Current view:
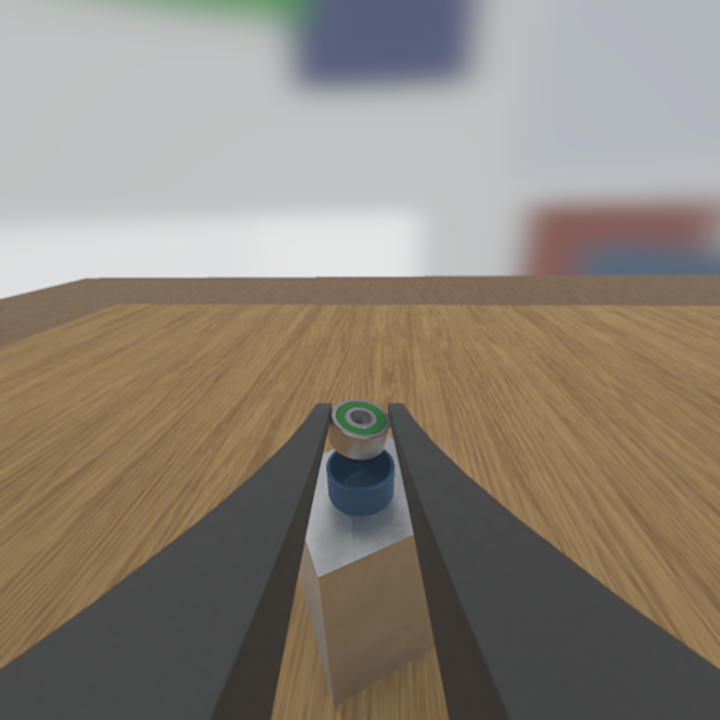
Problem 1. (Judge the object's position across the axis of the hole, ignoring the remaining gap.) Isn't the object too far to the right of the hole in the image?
No

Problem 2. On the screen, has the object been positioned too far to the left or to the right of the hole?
It has been positioned too far to the left.

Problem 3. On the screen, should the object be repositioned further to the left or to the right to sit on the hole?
It should be repositioned further to the right.

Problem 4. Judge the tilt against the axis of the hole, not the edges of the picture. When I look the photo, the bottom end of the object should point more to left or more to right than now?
right

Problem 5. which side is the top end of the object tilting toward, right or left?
right

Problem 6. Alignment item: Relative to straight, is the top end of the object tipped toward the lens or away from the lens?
The top end is tipped 4° toward the lens.

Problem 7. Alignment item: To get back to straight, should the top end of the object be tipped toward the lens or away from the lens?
The top end should be tipped 4° away from the lens.

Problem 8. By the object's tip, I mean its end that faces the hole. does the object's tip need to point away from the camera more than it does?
no

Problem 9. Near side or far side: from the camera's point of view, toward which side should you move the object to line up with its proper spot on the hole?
Near side
